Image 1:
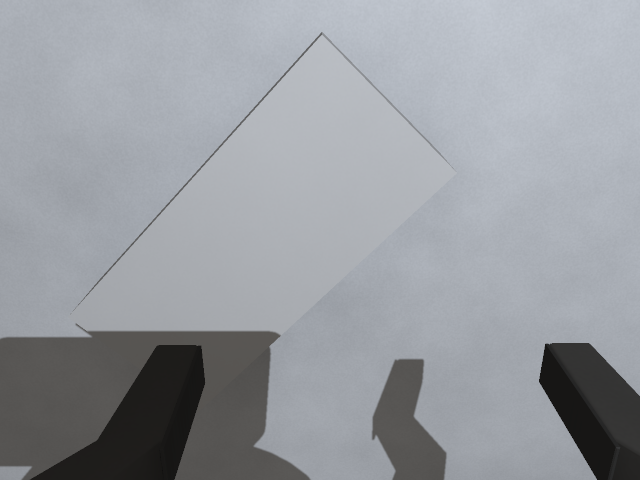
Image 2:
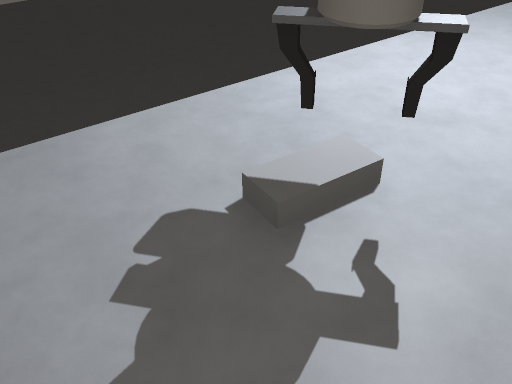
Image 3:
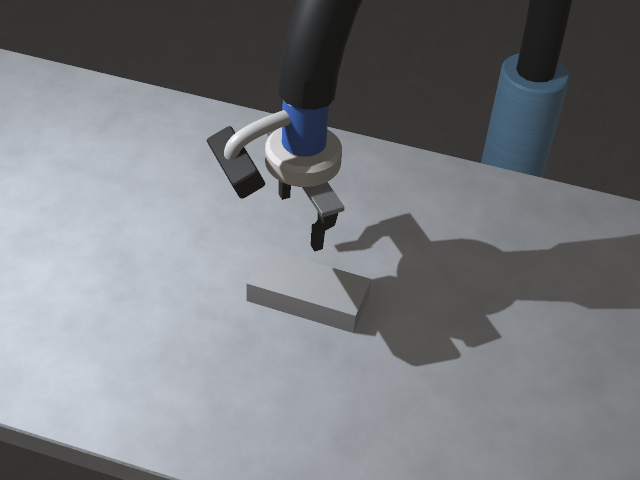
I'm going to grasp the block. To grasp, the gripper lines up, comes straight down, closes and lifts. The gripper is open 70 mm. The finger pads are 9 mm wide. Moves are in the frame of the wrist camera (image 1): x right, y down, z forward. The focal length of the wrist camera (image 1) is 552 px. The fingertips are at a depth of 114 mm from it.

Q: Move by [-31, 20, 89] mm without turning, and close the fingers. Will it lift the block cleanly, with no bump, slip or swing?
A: No

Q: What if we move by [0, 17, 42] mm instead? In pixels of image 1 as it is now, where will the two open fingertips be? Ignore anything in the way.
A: [234, 389] and [481, 388]
